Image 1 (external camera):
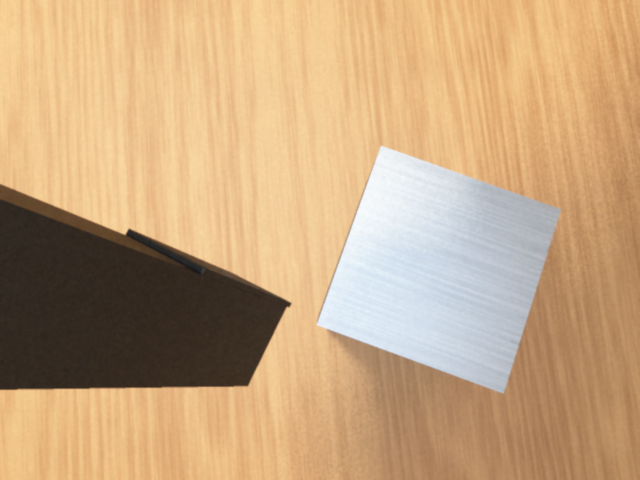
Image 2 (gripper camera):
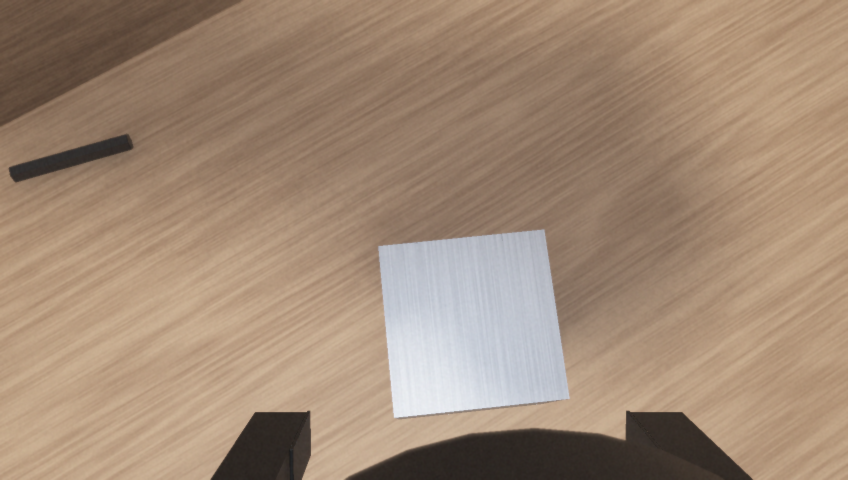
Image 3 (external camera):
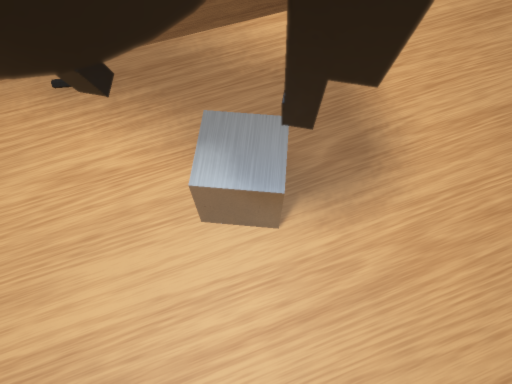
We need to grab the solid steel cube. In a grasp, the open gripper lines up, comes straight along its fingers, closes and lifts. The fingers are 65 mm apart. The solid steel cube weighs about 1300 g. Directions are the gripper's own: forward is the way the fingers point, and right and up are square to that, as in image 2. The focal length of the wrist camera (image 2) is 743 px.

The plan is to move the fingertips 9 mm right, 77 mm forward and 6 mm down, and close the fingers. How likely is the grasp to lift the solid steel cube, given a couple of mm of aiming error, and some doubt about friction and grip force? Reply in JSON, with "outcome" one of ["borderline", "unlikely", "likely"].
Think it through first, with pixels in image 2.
Open fingertips: [375, 362] and [584, 362]
Their height above the table: 62 mm
Way in: clear.
Between the pads: nothing. They close 5 mm short of it.
Answer: {"outcome": "unlikely"}

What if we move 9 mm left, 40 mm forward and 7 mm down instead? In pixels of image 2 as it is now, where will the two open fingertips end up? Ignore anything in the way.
[297, 402] and [547, 402]

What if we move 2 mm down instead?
[311, 443] and [625, 443]
